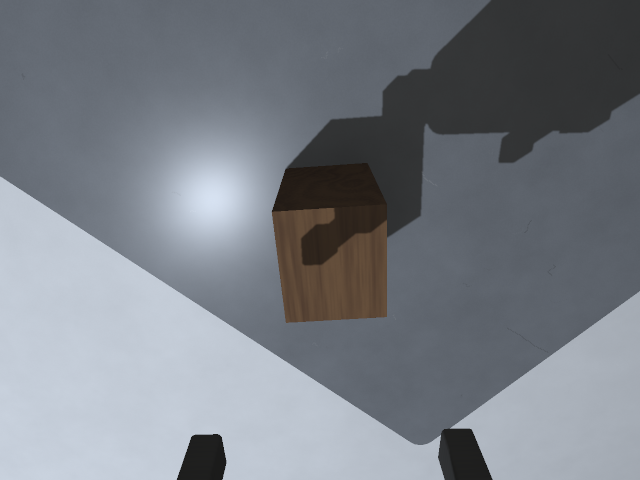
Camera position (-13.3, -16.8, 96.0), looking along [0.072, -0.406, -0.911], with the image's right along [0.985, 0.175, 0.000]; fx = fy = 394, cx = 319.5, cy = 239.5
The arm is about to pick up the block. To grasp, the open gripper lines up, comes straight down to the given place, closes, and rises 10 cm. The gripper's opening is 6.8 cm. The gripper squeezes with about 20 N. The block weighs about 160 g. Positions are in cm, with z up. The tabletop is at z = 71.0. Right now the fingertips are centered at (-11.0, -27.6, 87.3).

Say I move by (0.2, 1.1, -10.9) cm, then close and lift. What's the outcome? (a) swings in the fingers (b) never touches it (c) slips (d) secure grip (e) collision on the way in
d

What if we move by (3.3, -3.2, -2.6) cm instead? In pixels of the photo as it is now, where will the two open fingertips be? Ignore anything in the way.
(311, 455) and (474, 451)

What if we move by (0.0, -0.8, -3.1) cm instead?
(239, 394) and (411, 389)

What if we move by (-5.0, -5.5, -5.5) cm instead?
(138, 411) and (275, 408)
